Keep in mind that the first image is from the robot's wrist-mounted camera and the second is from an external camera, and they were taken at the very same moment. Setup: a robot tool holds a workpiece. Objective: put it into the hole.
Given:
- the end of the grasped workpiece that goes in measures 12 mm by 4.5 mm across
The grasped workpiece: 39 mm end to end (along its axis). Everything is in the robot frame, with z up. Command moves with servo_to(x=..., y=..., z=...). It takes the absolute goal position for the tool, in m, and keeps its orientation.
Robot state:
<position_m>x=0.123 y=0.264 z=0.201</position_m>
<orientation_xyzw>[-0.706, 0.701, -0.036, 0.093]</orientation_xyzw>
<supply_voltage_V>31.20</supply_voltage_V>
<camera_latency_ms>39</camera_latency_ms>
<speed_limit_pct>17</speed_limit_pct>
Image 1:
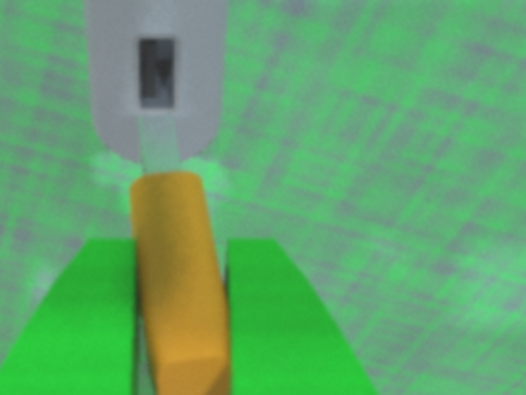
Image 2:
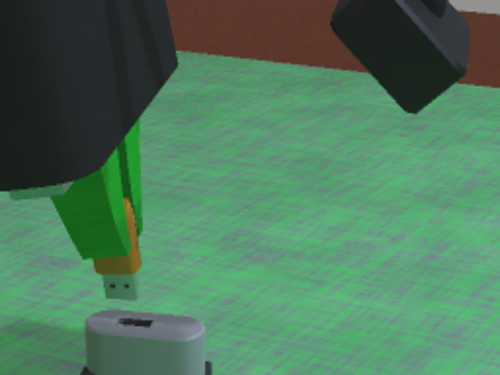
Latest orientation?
[-0.706, 0.701, -0.036, 0.093]

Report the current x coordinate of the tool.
0.123 m

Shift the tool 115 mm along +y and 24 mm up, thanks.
servo_to(x=0.123, y=0.379, z=0.225)
